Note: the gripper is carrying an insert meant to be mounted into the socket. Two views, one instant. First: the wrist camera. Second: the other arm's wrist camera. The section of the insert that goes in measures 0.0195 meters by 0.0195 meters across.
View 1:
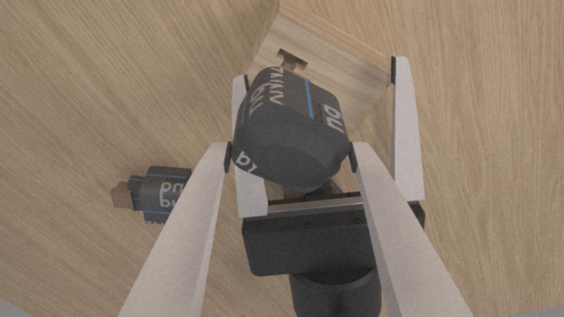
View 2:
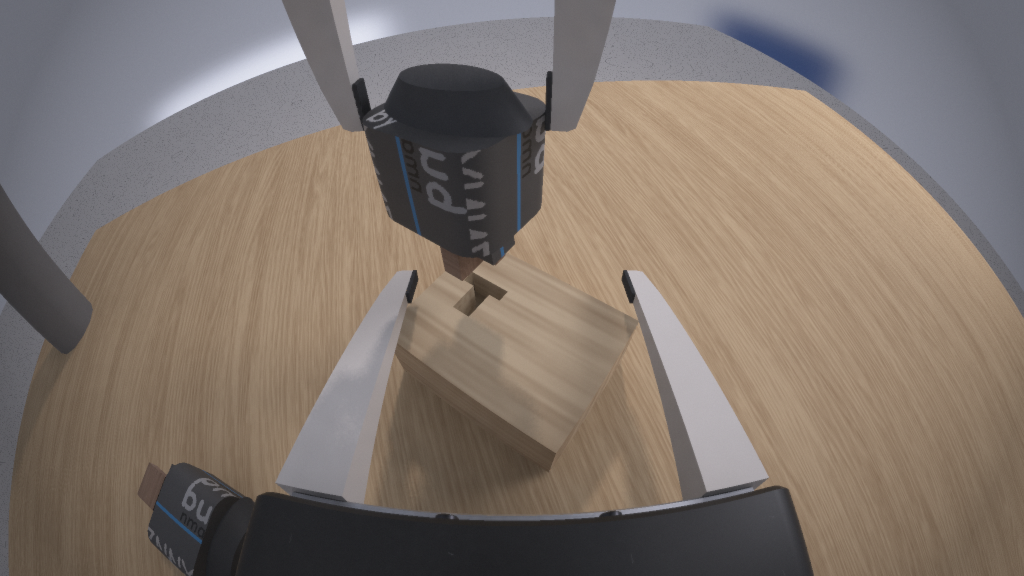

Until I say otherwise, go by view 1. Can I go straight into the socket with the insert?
Yes. It's lined up and straight, so guide it straight in.
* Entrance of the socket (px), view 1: (286, 68)
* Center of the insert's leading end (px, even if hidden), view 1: (287, 85)
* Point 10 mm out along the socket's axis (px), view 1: (286, 76)
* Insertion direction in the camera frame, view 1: [0.00, -0.63, 0.77]
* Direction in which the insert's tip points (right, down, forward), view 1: [-0.01, -0.63, 0.78]
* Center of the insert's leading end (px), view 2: (470, 261)
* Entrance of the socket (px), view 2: (475, 296)
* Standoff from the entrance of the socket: 22 mm
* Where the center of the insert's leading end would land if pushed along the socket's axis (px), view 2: (475, 296)
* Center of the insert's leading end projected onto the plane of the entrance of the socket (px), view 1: (286, 68)
